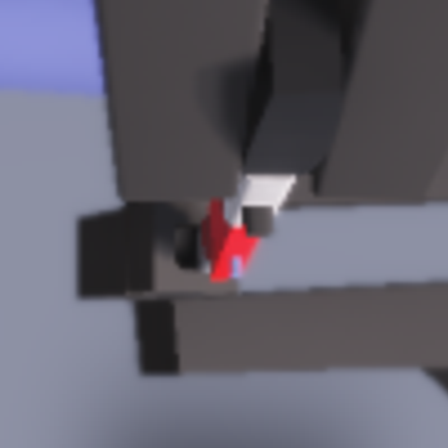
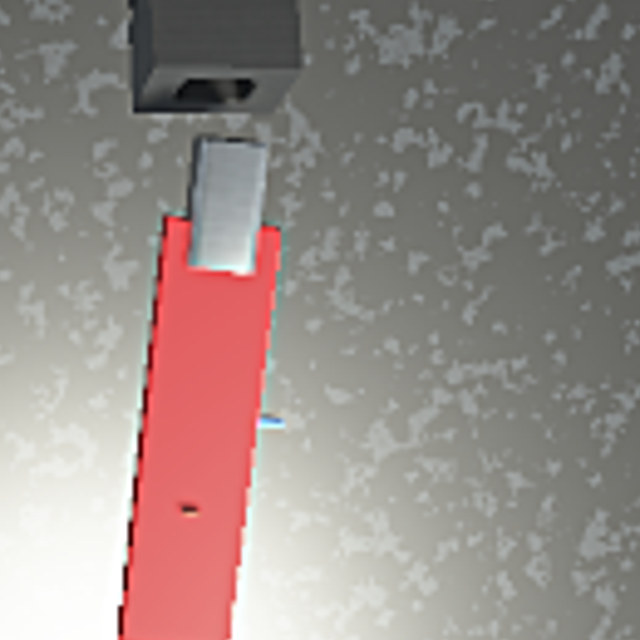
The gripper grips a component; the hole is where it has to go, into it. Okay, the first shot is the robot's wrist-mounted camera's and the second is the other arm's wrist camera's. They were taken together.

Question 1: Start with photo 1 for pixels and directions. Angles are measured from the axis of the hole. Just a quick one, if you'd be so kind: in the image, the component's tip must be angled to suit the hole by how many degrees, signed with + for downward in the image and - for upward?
-9°
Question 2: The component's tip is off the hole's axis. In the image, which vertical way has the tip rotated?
Down
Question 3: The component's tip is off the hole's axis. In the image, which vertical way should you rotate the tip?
Up
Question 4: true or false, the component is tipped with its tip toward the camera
false
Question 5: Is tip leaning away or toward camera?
away
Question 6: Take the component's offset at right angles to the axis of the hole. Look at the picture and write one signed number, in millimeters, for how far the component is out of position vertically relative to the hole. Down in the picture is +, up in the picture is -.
+0.8 mm
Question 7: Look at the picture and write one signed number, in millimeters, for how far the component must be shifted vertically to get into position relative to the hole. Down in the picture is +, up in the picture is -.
-0.8 mm
